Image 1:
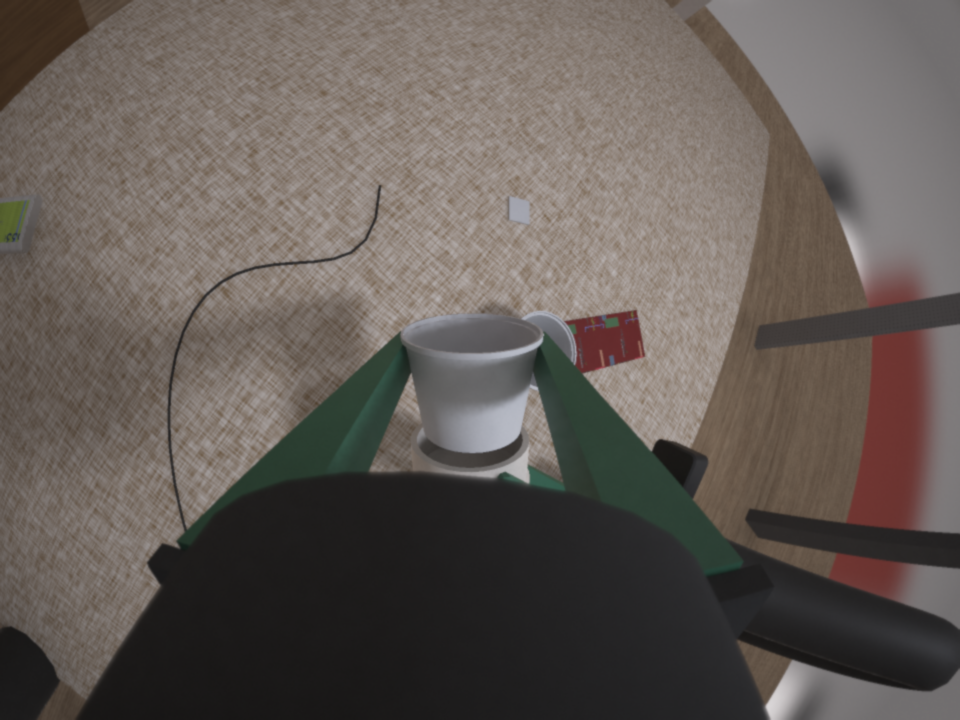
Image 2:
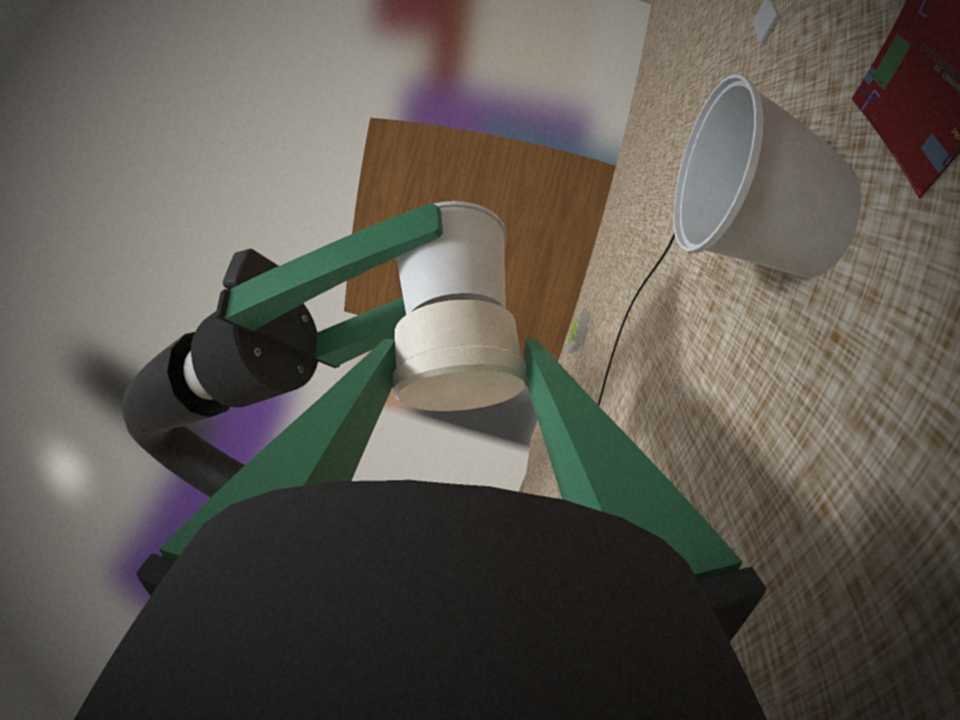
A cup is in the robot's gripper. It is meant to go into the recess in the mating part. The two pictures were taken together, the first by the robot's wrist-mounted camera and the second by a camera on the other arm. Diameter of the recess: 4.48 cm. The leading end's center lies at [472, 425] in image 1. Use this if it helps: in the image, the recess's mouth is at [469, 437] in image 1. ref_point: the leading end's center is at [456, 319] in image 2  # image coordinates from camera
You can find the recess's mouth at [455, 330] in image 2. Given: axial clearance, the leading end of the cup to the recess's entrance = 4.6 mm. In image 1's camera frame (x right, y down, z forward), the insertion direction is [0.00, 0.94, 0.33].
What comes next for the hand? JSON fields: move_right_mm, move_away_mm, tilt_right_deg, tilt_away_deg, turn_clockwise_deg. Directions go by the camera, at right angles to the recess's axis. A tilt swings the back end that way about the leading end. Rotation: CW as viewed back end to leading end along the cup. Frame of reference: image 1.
{"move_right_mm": -0.9, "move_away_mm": -1.6, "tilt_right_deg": 0, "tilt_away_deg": 0, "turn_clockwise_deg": 0}
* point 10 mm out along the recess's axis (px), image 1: [469, 416]
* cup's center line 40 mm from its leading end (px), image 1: [471, 334]
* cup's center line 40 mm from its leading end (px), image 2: [449, 244]
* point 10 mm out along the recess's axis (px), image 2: [453, 310]
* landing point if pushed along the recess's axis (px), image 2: [457, 329]
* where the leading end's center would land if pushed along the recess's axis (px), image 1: [472, 435]
